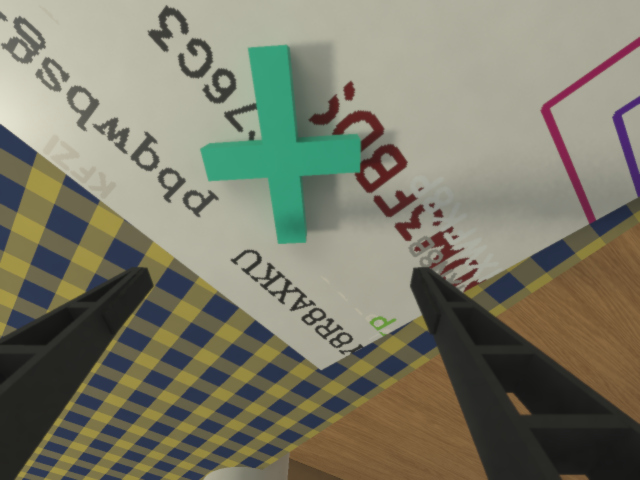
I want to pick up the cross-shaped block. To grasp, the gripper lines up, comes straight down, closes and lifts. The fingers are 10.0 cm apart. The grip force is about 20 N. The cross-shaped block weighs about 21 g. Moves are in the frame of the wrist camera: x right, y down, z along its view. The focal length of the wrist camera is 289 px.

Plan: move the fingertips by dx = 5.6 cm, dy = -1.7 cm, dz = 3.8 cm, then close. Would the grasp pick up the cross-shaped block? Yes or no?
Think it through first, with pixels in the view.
Open fingertips: (302, 235) and (496, 235)
Their height above the table: 0.7 cm
Way in: a finger hits the cross-shaped block at (298, 242).
Answer: No

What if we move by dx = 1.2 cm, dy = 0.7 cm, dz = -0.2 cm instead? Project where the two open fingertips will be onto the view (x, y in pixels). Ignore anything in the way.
(180, 296) and (446, 296)
